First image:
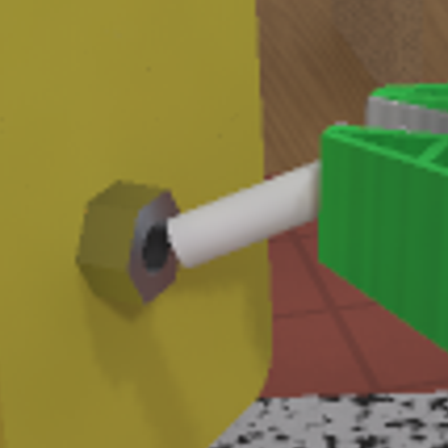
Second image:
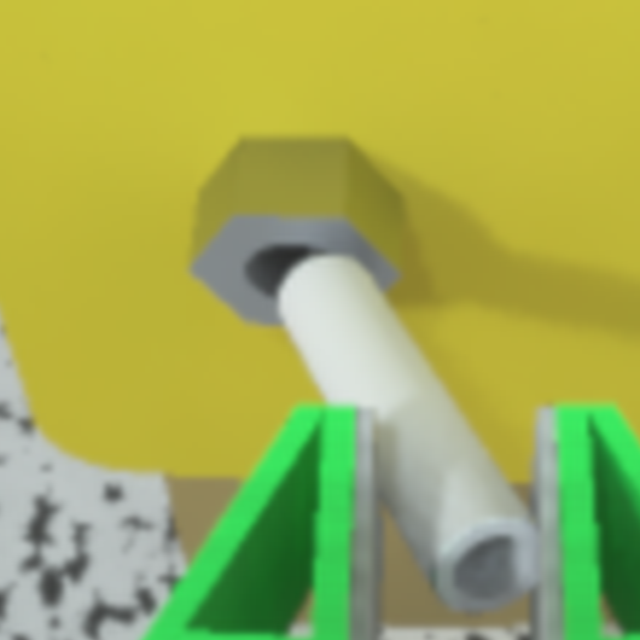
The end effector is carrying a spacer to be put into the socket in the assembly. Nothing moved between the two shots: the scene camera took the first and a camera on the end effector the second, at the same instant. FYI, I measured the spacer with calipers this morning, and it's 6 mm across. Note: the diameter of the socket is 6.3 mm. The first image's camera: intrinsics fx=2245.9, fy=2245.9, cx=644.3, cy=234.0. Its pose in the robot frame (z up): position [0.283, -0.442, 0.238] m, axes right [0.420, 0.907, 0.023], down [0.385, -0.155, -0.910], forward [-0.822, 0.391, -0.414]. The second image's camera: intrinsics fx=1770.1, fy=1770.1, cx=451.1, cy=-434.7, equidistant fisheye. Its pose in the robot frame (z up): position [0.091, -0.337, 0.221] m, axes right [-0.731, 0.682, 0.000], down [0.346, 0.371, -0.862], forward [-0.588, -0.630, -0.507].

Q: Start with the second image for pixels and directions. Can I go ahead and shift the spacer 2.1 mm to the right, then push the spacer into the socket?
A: No. That move goes the wrong way. Tilt the spacer's tail end 17° to the left and 26° away from the viewer, pivoting on its leading end. Shift the spacer 2.1 mm to the left. Then push it straight in.
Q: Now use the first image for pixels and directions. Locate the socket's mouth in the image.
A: (157,247)
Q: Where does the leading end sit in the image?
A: (179,243)
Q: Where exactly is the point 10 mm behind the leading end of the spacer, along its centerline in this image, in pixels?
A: (259,212)
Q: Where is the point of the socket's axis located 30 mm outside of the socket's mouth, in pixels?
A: (401,288)
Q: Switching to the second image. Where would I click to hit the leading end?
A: (326,297)
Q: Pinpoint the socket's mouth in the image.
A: (294,273)
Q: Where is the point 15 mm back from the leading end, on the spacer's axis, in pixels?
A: (401,422)
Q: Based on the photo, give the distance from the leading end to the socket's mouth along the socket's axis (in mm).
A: 1.7
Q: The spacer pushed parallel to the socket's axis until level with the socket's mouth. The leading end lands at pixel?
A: (327,275)
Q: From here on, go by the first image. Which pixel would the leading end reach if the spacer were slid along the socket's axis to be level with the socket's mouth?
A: (166,241)
